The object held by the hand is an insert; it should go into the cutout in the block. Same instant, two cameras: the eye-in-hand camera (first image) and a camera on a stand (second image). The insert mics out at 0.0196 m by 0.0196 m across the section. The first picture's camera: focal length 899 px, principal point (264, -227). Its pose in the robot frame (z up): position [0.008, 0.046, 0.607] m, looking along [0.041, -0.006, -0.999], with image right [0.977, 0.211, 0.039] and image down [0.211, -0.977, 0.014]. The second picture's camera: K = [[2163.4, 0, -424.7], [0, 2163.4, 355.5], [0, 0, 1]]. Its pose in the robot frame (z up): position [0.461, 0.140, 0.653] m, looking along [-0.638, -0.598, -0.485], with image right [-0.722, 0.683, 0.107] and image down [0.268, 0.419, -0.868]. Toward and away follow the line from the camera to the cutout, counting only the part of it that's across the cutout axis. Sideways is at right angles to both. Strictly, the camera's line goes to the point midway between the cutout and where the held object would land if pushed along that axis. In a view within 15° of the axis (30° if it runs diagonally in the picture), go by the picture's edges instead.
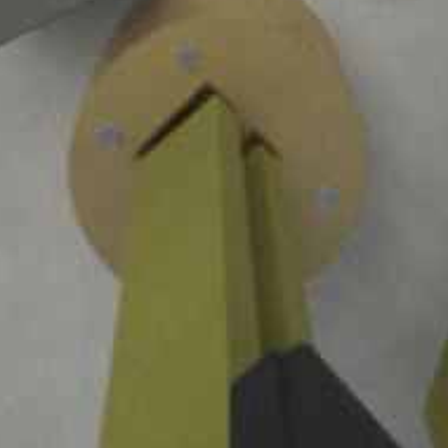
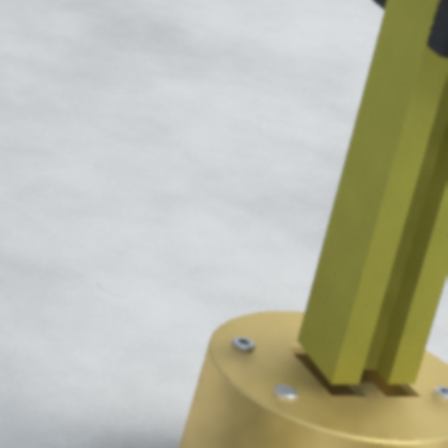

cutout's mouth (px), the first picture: (206, 156)
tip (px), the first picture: (210, 164)
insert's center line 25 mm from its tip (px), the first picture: (212, 235)
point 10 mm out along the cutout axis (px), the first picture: (205, 180)
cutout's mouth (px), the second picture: (353, 371)
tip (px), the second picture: (355, 362)
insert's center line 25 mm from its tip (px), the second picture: (382, 264)
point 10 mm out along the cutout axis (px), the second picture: (365, 333)
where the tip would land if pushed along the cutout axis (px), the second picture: (351, 372)
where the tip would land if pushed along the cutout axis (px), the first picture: (211, 157)
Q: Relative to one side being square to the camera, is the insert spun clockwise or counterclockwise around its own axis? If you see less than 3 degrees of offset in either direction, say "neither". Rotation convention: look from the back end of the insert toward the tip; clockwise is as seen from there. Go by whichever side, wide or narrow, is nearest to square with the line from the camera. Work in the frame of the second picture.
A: counterclockwise
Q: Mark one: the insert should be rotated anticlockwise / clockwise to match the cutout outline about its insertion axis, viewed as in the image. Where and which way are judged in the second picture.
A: anticlockwise
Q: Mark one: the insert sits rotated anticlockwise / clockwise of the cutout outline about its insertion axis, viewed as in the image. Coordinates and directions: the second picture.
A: clockwise
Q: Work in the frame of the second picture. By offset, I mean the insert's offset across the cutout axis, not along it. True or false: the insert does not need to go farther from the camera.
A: False
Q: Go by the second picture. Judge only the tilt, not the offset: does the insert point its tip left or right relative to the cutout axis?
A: right
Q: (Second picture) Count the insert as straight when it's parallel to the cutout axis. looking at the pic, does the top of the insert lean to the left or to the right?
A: left
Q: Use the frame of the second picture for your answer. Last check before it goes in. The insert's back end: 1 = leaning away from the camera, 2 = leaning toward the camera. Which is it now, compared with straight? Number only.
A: 2
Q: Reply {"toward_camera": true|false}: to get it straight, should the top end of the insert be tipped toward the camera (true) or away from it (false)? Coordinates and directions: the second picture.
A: {"toward_camera": false}
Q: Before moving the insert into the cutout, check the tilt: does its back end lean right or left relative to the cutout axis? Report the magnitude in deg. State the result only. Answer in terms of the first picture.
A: 2 degrees right
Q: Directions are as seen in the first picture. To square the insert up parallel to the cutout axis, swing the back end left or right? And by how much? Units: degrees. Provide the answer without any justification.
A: 2 degrees left
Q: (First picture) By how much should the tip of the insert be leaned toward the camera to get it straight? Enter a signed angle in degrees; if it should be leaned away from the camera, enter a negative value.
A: -2°
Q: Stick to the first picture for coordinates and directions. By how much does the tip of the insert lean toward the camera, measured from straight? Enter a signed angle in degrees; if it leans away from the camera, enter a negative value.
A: 2°
